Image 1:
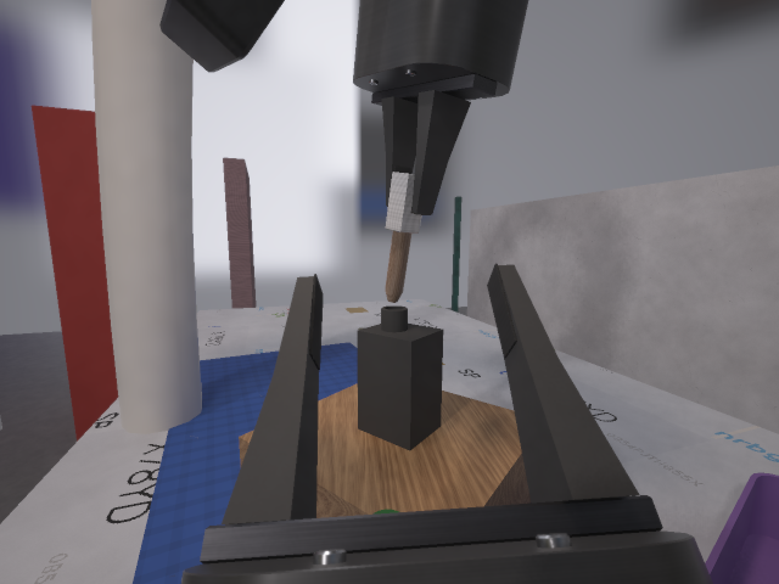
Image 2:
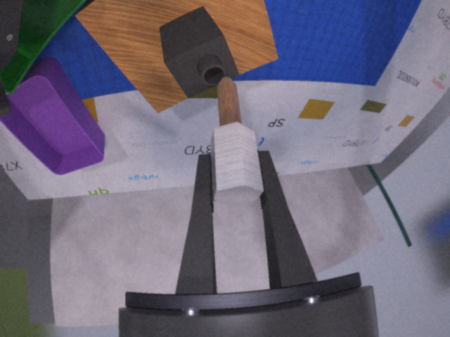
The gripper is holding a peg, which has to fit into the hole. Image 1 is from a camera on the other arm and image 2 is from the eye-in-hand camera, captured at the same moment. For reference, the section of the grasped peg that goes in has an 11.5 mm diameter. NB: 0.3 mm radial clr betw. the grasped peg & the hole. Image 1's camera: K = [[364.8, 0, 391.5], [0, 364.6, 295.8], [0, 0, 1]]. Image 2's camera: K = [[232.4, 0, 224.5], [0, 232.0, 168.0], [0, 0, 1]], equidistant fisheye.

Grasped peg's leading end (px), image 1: (392, 300)
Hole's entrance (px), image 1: (394, 307)
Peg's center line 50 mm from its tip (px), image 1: (403, 221)
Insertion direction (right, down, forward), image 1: [0.00, 0.99, 0.15]
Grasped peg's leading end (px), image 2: (226, 80)
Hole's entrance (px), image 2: (213, 75)
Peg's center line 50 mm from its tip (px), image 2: (232, 144)
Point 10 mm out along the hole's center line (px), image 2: (218, 85)
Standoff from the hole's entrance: 3.1 mm
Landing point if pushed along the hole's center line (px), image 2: (224, 77)
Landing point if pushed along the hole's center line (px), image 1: (392, 305)
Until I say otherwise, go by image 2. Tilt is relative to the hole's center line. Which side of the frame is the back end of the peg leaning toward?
Left
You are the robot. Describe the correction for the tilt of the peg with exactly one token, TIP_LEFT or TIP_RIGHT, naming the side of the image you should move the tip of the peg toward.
TIP_LEFT
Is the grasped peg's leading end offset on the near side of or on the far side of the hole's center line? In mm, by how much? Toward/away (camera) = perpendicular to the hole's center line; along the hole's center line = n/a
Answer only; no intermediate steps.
Far side, 5.0 mm
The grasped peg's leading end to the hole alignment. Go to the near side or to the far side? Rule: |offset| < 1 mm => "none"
Near side
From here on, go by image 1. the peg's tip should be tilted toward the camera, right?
yes
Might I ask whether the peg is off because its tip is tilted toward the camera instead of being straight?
No
